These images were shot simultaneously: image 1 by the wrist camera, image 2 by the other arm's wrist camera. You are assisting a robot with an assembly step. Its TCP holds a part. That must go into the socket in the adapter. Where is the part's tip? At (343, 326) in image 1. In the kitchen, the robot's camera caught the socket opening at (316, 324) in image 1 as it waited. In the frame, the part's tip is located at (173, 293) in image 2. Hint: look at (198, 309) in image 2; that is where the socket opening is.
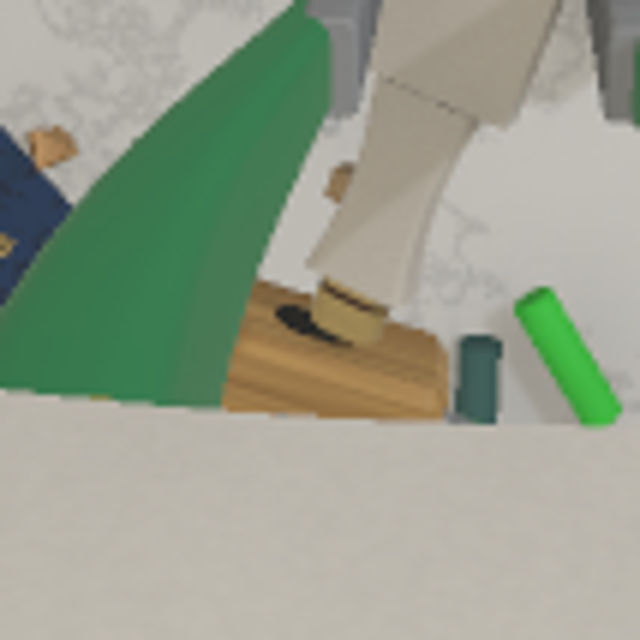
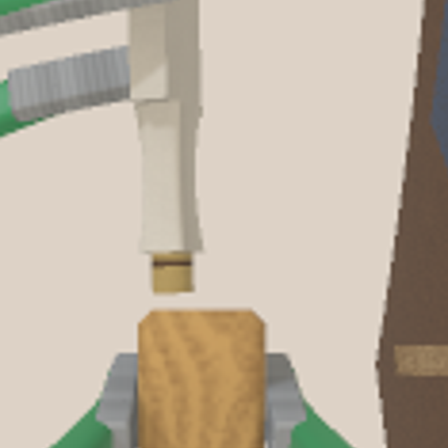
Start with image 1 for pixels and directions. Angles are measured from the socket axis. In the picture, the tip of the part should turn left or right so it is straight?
right

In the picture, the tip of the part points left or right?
left

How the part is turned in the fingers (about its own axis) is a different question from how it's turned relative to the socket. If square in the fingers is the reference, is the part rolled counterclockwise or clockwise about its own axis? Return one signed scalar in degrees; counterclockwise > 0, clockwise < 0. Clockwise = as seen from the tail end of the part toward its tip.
-16

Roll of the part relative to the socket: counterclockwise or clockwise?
Clockwise

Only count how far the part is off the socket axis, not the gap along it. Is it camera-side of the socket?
Yes.

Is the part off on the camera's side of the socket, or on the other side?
the camera's side
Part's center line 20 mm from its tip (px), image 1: (393, 195)
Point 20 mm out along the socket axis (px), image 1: (360, 194)
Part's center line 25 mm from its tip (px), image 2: (169, 160)
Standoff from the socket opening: 3.1 mm
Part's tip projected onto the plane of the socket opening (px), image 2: (173, 309)
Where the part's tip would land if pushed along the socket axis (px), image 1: (336, 346)

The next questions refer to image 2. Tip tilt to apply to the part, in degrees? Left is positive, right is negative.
+2°

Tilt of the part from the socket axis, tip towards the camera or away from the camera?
Away

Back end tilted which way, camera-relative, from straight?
Toward the camera.

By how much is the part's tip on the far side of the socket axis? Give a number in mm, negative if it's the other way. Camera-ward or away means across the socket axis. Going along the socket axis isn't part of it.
-3.1

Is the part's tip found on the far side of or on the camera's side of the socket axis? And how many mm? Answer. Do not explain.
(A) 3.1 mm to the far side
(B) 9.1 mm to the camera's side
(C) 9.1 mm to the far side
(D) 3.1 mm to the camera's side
D
